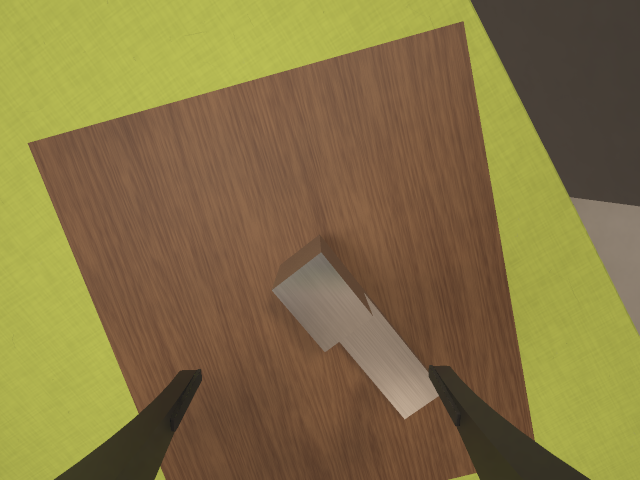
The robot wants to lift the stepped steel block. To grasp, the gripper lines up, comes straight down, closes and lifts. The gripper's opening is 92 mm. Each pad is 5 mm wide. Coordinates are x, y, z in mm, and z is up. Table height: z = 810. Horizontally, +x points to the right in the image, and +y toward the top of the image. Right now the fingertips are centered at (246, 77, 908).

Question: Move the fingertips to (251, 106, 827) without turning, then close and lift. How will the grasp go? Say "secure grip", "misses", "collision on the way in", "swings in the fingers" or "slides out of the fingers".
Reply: slides out of the fingers

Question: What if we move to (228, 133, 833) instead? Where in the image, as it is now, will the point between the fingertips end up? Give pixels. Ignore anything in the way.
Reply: (281, 213)

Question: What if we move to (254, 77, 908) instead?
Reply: (333, 372)

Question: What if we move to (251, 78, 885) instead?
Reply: (324, 344)

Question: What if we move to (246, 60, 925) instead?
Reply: (316, 440)
